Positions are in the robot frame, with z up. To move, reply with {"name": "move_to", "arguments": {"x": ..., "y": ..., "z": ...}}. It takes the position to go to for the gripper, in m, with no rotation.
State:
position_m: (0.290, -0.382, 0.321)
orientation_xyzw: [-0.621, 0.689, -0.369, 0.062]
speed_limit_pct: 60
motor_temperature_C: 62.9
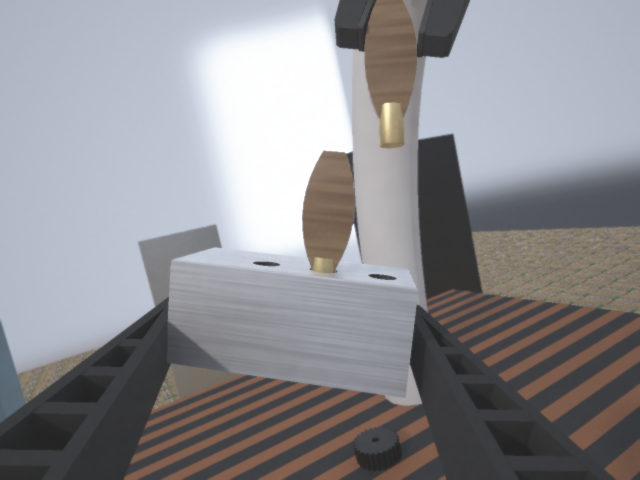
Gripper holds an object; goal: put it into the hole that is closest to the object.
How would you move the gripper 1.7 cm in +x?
{"name": "move_to", "arguments": {"x": 0.307, "y": -0.382, "z": 0.321}}
